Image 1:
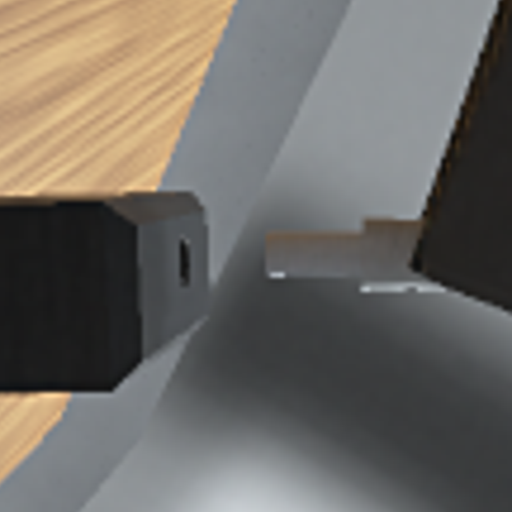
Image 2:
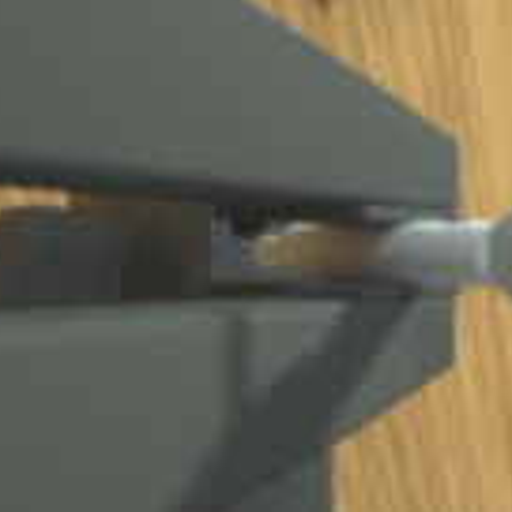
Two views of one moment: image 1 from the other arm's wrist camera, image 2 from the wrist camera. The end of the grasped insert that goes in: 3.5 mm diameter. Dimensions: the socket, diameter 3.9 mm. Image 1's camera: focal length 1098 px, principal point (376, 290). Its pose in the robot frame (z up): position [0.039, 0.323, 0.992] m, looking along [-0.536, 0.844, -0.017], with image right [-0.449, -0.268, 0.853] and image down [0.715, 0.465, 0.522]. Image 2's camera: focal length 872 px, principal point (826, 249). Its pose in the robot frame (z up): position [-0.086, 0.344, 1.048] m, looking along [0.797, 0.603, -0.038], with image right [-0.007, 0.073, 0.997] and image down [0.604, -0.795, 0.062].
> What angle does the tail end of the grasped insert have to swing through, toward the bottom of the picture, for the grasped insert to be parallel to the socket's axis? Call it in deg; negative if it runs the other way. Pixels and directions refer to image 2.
2
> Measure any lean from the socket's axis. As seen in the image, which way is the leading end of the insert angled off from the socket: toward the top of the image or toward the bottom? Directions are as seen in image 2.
bottom
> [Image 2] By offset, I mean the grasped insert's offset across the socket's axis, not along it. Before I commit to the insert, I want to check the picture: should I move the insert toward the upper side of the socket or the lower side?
Move it toward the upper side in the picture.
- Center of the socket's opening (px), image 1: (185, 262)
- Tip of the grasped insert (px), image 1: (267, 254)
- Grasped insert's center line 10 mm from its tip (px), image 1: (391, 253)
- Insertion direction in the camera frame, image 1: [-1.00, 0.02, 0.04]
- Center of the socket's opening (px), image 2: (248, 225)
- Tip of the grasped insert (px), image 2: (269, 251)
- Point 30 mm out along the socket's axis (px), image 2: (381, 230)
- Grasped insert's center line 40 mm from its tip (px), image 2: (486, 254)
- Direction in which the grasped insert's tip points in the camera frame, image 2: [-0.83, -0.01, 0.55]
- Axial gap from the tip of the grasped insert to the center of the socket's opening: 7.3 mm
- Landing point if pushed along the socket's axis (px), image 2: (241, 249)
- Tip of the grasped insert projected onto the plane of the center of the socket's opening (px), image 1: (177, 256)
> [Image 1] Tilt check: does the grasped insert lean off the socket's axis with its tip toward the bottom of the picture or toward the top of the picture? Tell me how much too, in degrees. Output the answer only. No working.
Up, 1°
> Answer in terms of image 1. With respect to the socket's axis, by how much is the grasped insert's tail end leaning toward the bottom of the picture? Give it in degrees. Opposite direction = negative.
1
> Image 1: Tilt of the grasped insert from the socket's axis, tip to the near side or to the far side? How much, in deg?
Near side, 2°
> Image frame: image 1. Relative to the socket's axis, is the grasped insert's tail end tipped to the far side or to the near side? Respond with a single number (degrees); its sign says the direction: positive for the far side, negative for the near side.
2
